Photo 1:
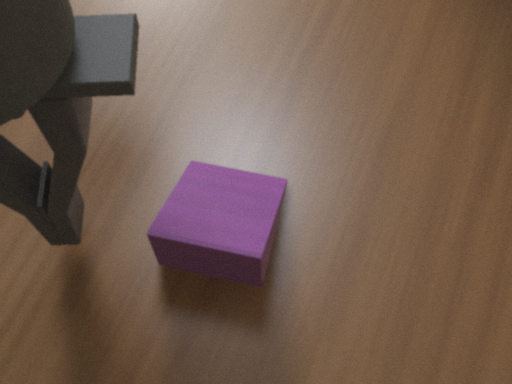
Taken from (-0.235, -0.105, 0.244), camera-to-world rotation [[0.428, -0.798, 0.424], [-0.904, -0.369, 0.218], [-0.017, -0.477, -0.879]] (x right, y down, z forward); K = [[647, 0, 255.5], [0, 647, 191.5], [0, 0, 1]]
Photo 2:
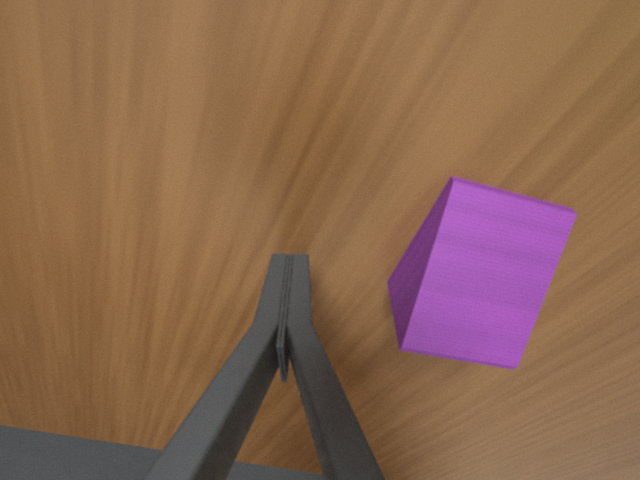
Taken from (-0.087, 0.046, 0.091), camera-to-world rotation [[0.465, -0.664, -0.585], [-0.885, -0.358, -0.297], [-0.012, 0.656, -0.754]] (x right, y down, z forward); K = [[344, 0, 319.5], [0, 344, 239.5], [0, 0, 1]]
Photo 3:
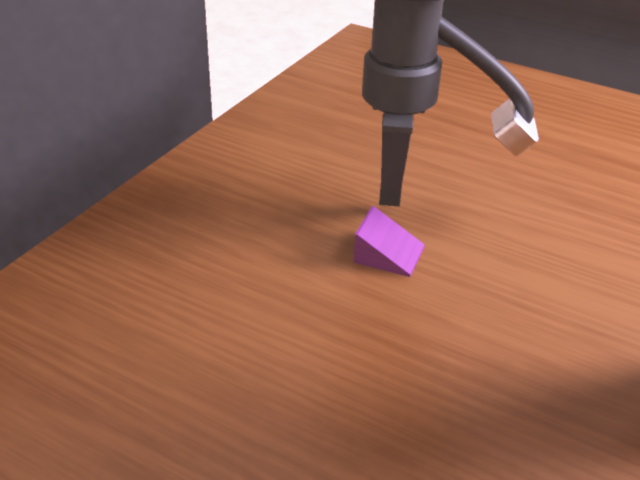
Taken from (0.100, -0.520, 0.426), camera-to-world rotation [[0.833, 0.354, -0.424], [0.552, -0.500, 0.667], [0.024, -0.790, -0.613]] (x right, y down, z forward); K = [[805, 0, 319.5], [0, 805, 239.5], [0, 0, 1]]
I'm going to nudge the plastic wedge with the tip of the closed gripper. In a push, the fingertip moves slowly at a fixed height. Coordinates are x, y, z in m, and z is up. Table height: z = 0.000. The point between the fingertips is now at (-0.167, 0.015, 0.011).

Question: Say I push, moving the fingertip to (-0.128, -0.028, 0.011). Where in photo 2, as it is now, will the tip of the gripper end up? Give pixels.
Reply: (472, 243)

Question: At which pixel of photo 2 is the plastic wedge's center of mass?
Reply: (469, 282)

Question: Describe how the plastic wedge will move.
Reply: It slides, and turns clockwise by about 25° (seen from above).

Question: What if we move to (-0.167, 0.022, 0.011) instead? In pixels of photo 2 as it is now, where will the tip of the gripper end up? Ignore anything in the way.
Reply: (274, 267)

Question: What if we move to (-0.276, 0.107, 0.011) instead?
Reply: (2, 355)

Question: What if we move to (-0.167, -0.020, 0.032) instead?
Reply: (387, 359)
